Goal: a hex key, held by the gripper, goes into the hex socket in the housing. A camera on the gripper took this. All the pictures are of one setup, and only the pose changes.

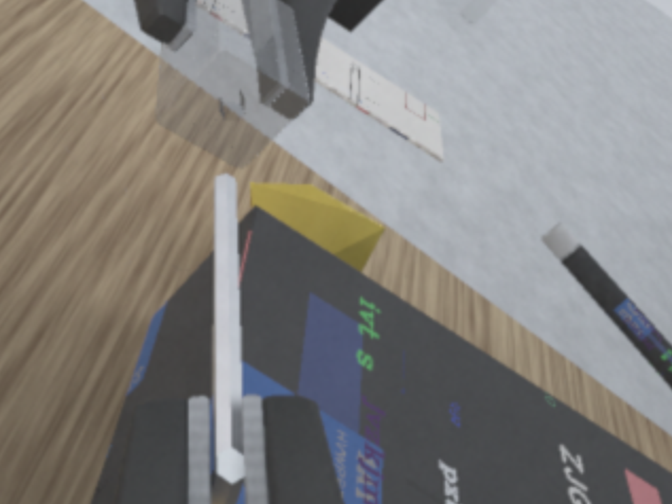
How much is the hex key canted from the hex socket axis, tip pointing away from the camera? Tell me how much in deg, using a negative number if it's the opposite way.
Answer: -2
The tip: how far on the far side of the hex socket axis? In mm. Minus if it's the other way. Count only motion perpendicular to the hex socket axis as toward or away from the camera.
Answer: -1.1
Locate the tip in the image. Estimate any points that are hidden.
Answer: (224, 180)
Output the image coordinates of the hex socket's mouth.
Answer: (232, 112)
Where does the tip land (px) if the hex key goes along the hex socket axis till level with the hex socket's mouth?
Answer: (222, 106)

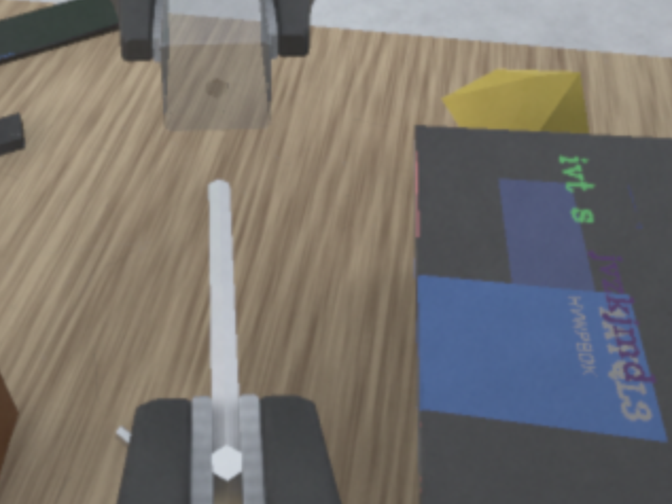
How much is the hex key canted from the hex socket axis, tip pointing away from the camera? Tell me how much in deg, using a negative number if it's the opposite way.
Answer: 0
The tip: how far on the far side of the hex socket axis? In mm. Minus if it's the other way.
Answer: 0.0
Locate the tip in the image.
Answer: (219, 187)
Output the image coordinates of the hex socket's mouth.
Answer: (216, 88)
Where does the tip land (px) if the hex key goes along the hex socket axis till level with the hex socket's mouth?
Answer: (216, 88)

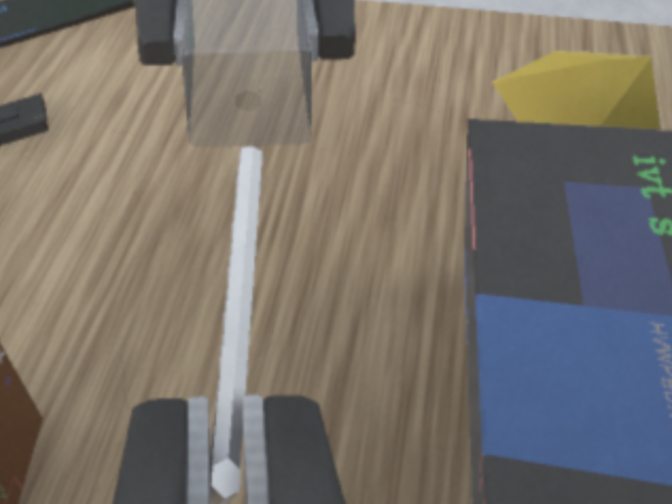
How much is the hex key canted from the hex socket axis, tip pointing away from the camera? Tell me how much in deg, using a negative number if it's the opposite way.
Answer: -11
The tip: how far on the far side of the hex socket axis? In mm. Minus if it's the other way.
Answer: 1.3
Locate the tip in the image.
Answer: (250, 152)
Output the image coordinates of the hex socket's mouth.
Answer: (248, 101)
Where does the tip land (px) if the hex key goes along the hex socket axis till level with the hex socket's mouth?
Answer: (249, 108)

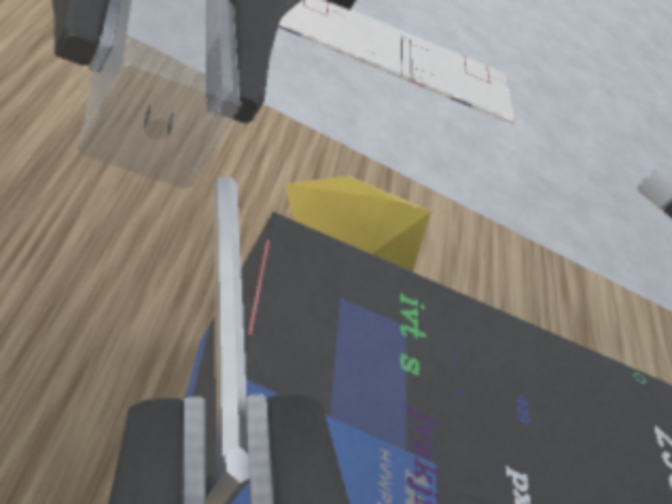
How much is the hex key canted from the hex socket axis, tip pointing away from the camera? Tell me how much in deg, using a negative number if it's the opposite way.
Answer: -1
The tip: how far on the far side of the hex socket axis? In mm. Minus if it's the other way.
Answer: 4.9
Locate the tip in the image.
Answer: (225, 183)
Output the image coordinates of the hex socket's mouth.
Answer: (158, 129)
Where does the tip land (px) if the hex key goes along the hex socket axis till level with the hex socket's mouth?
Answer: (224, 158)

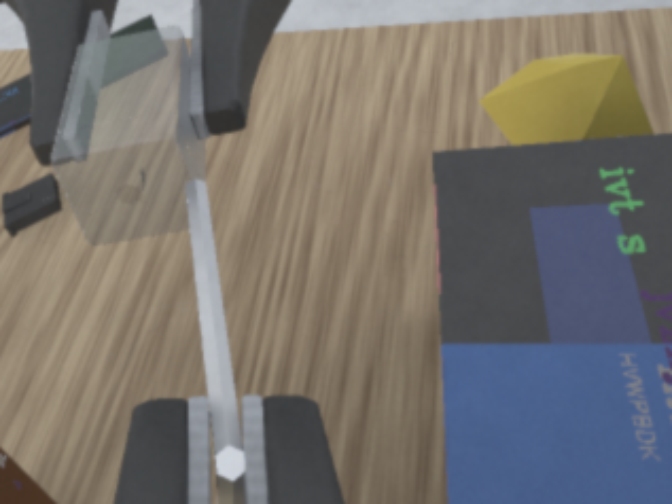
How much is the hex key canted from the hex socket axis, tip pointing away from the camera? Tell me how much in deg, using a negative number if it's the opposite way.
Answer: 1
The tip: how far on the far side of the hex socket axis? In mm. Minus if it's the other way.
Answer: -2.7
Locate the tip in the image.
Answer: (195, 186)
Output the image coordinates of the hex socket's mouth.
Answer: (129, 194)
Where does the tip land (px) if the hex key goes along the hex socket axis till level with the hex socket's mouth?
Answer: (195, 183)

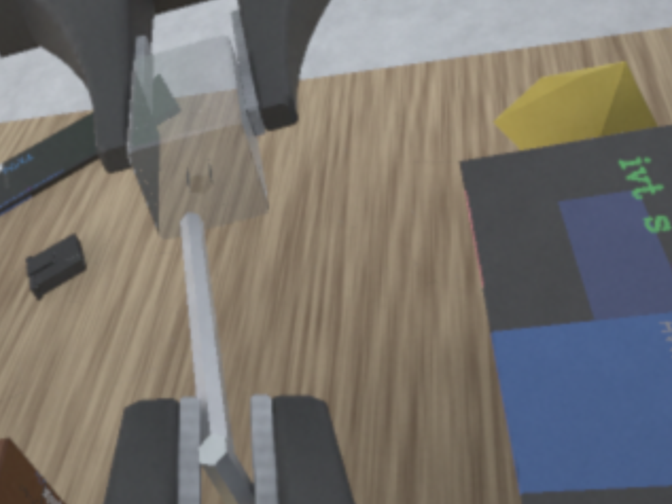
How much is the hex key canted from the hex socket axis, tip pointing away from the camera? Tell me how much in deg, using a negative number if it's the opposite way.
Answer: 6
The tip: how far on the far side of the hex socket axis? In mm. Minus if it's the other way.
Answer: -0.1
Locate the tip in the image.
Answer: (191, 221)
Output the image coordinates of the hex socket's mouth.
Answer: (199, 183)
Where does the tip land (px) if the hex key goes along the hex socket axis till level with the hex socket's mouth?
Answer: (190, 183)

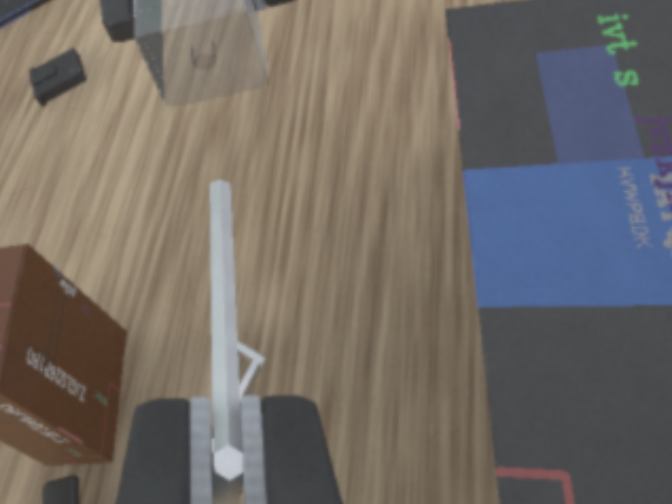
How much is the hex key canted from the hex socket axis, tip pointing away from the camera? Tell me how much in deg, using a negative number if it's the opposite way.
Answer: 10
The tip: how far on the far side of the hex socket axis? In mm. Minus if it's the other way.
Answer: 2.6
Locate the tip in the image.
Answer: (219, 186)
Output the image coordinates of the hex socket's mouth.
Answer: (204, 62)
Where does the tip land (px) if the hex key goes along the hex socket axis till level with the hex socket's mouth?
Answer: (210, 73)

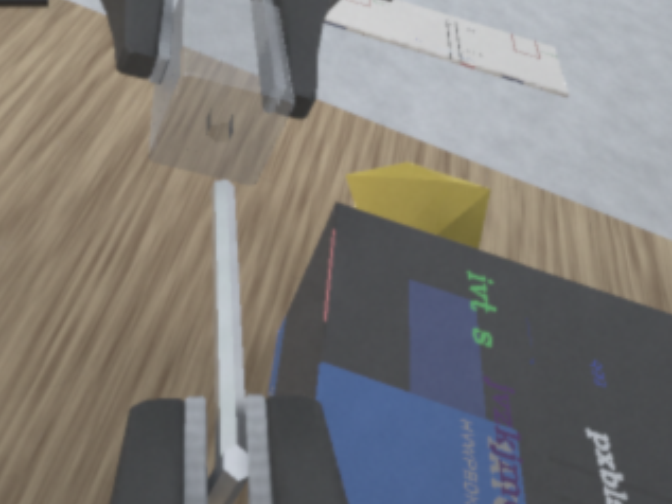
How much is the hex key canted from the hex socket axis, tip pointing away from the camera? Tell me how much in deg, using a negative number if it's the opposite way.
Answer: 0
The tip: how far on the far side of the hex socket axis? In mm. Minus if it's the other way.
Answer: 0.2
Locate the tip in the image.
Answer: (222, 186)
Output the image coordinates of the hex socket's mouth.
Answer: (220, 132)
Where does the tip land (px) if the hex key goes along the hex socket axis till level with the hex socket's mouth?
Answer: (220, 133)
